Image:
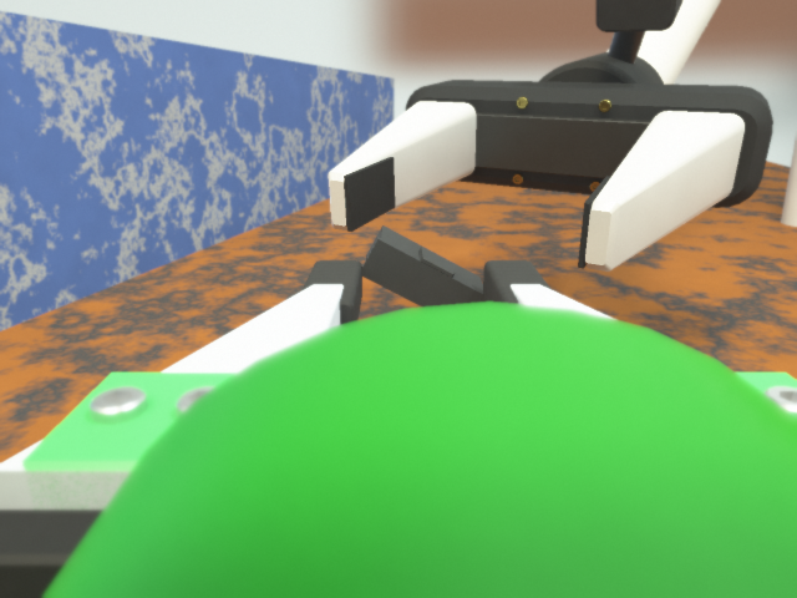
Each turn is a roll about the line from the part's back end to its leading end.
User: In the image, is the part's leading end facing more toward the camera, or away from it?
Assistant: Away
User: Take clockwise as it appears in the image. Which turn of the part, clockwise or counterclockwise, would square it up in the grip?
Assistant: Counterclockwise
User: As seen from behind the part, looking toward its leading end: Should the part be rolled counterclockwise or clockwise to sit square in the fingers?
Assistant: Counterclockwise
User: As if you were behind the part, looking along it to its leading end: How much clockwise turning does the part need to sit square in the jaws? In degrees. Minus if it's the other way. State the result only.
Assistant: -29
